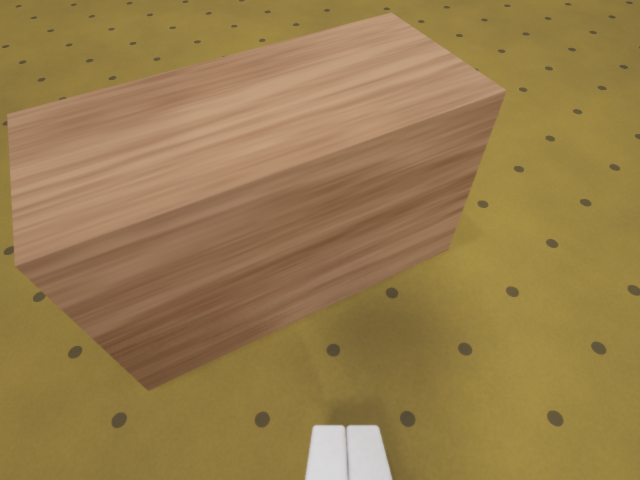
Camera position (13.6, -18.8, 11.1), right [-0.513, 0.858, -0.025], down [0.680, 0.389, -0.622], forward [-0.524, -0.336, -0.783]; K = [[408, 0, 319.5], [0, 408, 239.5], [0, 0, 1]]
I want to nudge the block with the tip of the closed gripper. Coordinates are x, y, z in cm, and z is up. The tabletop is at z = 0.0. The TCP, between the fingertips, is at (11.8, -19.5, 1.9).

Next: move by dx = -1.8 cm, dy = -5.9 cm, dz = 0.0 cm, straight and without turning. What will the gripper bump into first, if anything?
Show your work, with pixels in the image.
Path of the gripper's tip: (345, 447) to (189, 266)
Height above the table: 1.9 cm to 1.9 cm
After 3.7 cm, a finger hits the block at (215, 309).
Answer: The block

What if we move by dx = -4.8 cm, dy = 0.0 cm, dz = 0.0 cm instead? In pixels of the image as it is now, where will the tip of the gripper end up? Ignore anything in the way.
(432, 277)

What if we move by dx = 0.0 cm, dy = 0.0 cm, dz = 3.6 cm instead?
(352, 388)

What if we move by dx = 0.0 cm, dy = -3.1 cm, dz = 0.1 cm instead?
(225, 370)
